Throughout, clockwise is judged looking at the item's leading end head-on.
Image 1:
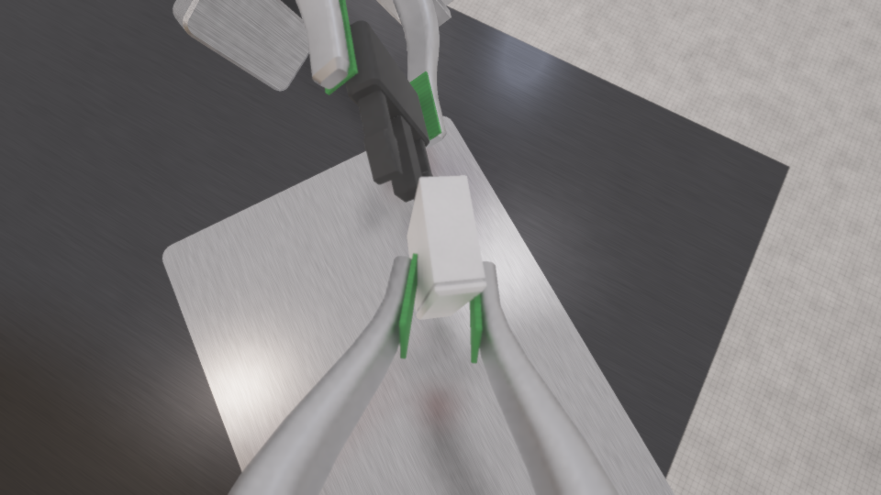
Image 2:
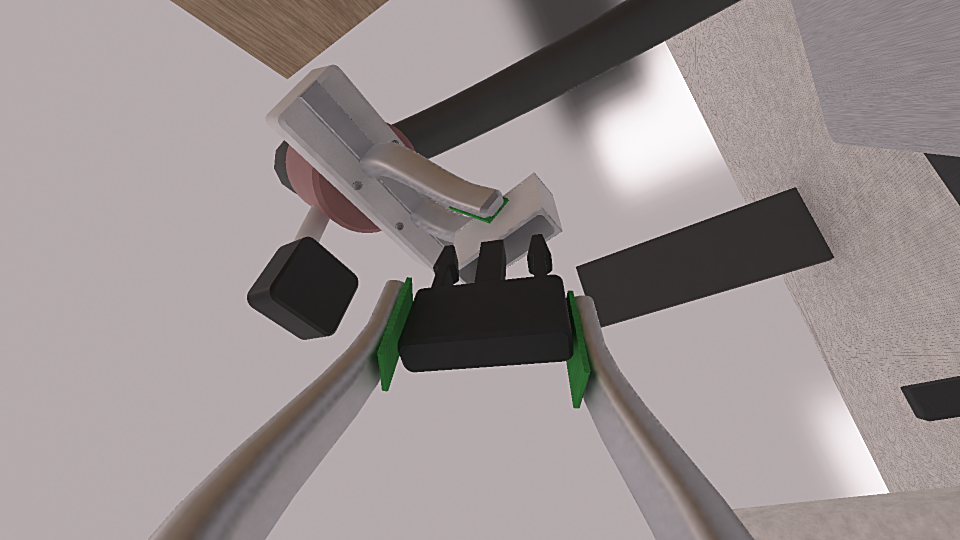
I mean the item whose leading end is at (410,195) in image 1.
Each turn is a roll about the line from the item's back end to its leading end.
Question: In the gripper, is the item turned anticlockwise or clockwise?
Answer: Clockwise

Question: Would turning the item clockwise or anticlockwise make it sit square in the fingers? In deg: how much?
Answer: Anticlockwise, 13 deg
